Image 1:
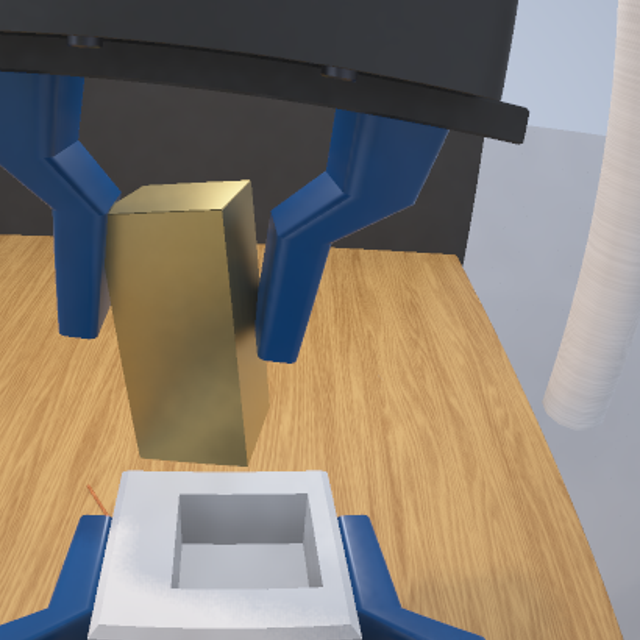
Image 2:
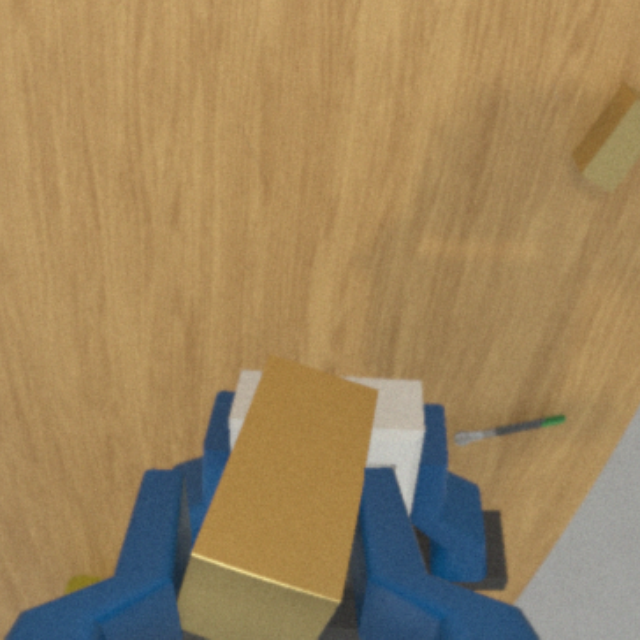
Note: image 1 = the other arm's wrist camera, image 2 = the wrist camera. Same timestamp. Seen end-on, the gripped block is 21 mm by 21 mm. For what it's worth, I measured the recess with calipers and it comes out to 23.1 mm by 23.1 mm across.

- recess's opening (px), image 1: (245, 538)
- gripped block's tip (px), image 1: (207, 432)
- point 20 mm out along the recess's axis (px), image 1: (247, 440)
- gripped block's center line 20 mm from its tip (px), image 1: (195, 341)
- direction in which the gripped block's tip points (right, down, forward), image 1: [0.10, 0.93, 0.36]
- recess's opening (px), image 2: (337, 498)
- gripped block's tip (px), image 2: (309, 411)
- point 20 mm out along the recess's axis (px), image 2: (332, 571)
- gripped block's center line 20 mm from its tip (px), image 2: (287, 485)
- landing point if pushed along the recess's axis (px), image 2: (310, 402)
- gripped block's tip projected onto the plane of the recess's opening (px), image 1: (208, 444)
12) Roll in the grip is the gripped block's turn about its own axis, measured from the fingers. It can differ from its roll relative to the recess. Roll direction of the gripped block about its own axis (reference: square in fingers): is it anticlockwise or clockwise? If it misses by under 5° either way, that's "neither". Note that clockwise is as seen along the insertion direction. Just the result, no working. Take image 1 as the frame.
clockwise
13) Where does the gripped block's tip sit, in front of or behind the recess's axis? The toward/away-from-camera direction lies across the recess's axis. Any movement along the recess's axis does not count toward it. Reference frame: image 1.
behind
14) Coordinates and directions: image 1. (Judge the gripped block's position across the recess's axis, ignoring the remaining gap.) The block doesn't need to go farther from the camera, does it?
No, it doesn't.
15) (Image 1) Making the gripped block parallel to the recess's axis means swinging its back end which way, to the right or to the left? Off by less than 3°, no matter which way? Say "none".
right
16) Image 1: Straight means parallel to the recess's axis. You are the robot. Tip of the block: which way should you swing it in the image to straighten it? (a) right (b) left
b
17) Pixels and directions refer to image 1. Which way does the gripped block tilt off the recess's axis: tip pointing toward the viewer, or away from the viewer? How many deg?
0.6° toward
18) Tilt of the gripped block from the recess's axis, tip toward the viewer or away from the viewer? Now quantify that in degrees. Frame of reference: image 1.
0.6° toward
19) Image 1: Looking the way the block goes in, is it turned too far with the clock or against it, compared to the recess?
With it
